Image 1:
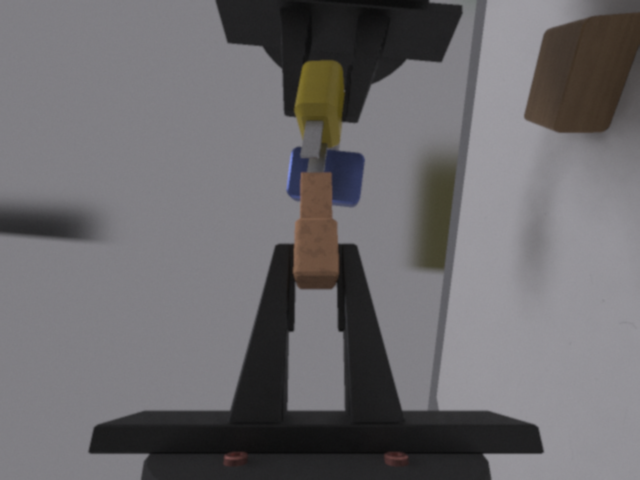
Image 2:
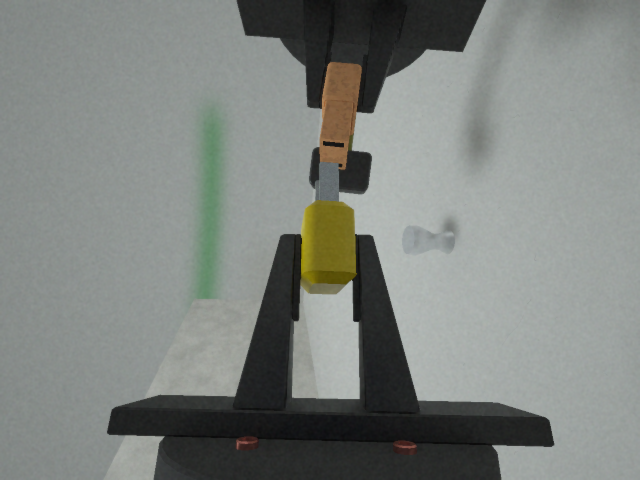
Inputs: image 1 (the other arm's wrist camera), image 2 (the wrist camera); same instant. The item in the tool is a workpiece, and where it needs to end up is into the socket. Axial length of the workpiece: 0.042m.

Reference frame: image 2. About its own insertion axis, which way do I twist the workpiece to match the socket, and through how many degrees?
Counterclockwise, through 8 degrees.
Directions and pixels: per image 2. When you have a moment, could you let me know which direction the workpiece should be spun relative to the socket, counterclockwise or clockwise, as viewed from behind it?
Counterclockwise
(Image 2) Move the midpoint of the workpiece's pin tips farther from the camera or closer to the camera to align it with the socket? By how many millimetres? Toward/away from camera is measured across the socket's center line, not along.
0.9 mm farther
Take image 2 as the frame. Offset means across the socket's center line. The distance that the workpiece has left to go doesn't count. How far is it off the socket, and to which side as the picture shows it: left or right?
1.5 mm to the left
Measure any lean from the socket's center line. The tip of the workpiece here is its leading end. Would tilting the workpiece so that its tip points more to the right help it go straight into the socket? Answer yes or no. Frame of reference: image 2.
yes
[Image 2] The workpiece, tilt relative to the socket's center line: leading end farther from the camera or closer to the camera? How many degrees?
0°
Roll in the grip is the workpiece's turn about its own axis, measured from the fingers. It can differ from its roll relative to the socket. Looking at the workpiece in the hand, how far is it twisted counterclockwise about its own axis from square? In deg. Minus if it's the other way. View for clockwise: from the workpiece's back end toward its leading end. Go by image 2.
-8
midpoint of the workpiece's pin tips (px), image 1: [312, 167]
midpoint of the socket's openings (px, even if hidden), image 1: [316, 186]
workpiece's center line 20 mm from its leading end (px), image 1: [319, 124]
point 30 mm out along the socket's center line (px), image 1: [316, 118]
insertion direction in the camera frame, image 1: [0.00, 0.93, -0.37]
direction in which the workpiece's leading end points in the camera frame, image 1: [-0.13, 0.93, -0.35]
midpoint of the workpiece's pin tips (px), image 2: [326, 172]
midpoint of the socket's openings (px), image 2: [333, 155]
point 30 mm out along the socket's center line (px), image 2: [322, 230]
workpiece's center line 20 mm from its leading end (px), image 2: [326, 224]
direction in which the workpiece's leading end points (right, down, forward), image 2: [0.02, -0.94, 0.34]
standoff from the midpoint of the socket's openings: 8.3 mm
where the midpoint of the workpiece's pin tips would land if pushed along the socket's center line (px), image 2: [329, 153]
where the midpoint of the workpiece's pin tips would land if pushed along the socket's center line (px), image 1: [312, 187]
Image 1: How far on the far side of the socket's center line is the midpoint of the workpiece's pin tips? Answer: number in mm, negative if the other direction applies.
1.0
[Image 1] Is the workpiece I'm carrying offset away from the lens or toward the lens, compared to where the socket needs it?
It's offset away from the lens.
